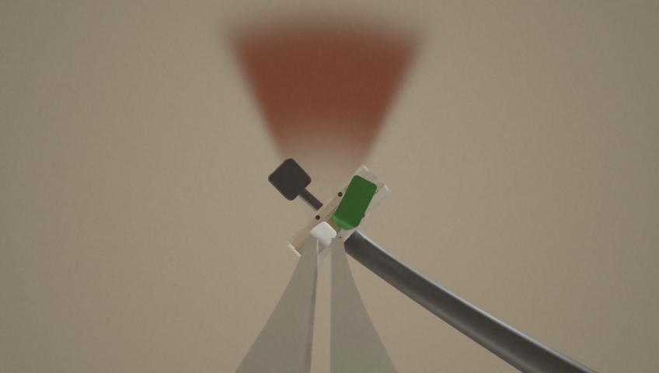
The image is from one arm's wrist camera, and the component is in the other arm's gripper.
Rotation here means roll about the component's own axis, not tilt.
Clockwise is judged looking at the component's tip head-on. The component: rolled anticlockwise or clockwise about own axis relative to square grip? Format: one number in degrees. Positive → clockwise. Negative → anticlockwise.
-17
